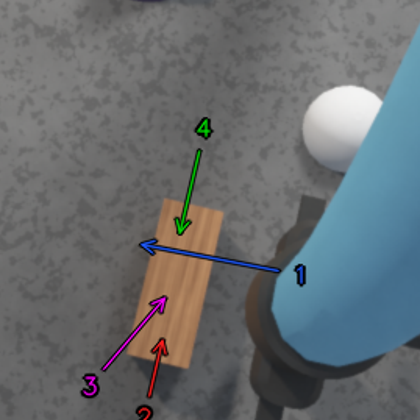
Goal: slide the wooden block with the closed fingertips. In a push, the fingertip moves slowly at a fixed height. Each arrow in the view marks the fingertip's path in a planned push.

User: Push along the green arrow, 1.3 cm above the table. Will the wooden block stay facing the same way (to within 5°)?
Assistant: Yes
